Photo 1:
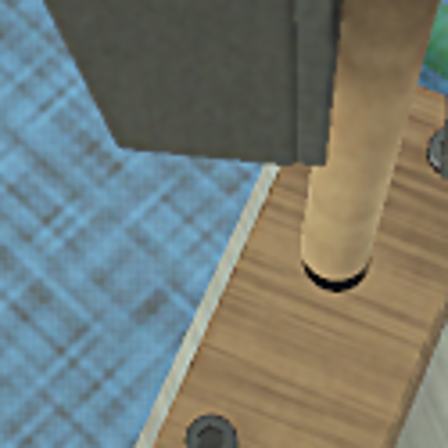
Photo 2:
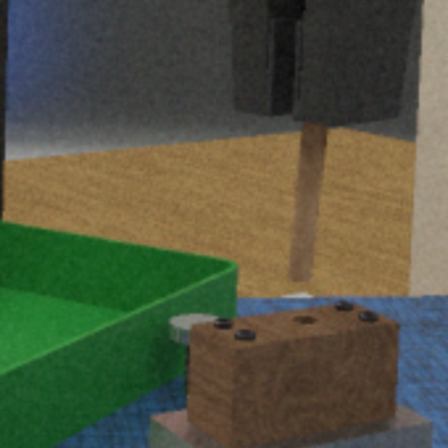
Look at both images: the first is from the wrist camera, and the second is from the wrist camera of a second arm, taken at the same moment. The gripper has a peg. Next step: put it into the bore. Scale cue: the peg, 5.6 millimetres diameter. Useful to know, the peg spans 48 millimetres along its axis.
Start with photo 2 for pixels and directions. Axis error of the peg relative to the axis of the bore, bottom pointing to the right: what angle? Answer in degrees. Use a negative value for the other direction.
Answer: -4
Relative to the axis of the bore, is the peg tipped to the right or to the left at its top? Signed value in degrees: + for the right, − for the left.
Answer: 4
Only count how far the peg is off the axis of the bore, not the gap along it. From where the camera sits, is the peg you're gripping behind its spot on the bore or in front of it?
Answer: In front
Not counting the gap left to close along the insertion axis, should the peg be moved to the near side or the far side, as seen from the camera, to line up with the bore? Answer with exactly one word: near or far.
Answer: far
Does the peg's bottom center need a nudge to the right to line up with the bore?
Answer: yes
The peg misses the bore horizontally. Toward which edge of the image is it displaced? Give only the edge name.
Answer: left
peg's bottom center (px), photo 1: (335, 247)
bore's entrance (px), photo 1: (336, 260)
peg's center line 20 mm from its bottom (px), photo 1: (362, 120)
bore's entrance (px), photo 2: (305, 319)
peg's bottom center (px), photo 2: (298, 278)
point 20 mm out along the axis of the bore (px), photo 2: (308, 231)
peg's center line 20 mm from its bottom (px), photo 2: (308, 189)
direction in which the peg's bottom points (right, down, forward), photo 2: [-0.10, 0.99, 0.10]
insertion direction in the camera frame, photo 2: [-0.04, 1.00, 0.08]
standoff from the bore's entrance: 10 mm
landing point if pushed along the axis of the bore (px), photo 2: (296, 322)
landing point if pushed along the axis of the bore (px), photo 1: (333, 291)
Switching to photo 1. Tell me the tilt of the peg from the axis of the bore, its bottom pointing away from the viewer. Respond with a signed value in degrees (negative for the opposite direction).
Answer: -1
